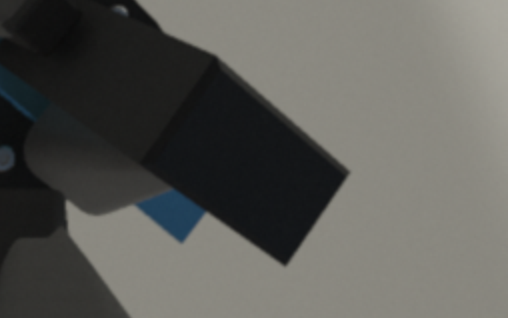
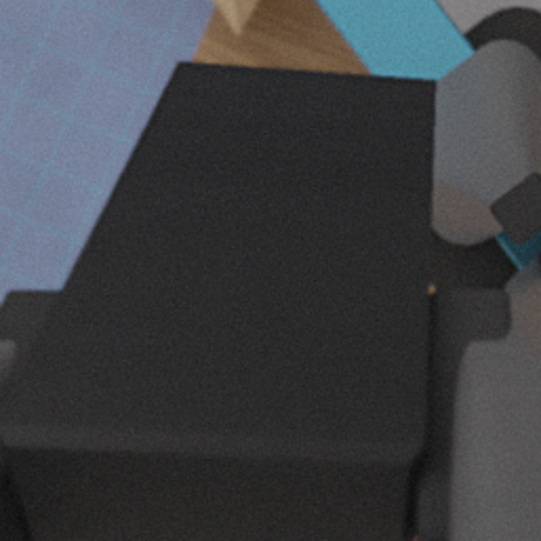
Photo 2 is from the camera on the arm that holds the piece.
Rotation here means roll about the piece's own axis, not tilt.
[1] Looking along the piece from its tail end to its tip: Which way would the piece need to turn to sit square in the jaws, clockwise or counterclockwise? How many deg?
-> counterclockwise, 5°
